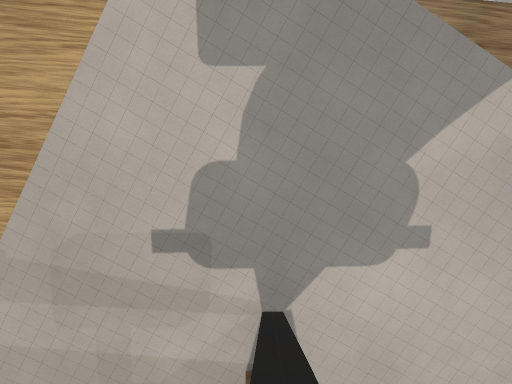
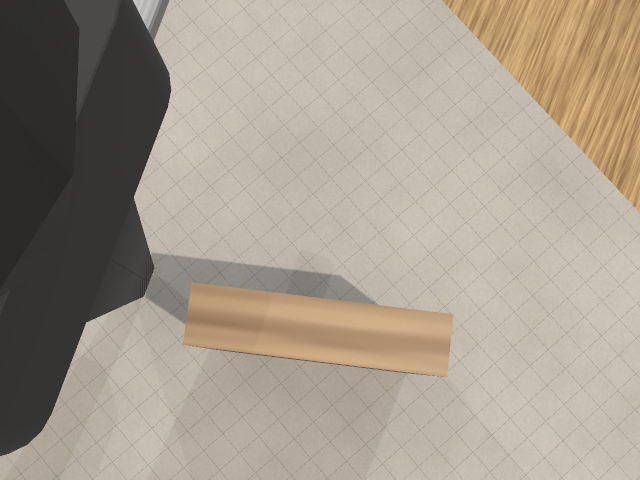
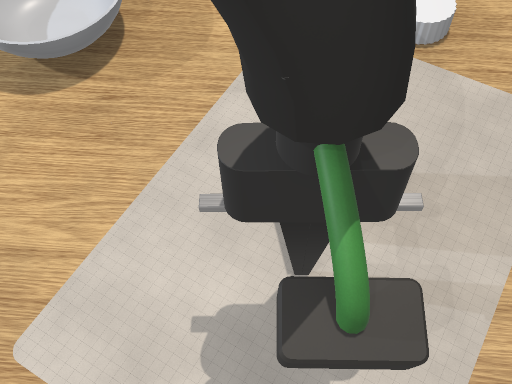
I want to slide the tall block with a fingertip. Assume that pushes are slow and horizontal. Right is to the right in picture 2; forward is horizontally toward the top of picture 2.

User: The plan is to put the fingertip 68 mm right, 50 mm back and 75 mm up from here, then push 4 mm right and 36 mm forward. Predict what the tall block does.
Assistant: It starts to tip over.

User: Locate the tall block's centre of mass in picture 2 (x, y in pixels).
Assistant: [318, 335]
